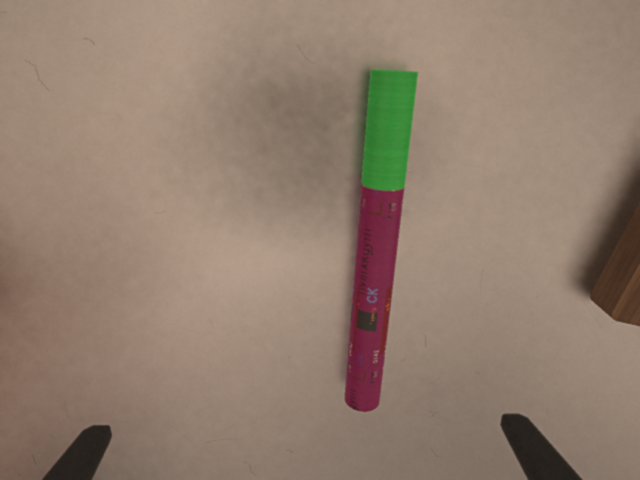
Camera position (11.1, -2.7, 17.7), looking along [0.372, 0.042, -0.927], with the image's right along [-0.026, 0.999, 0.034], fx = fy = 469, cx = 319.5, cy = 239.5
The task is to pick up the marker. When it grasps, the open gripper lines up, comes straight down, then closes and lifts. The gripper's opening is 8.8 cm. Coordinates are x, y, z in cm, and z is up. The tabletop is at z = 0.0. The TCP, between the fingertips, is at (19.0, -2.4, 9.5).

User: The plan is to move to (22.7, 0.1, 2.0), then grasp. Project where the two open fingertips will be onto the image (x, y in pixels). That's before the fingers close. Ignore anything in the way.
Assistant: (258, 364) and (475, 359)

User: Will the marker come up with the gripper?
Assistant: No
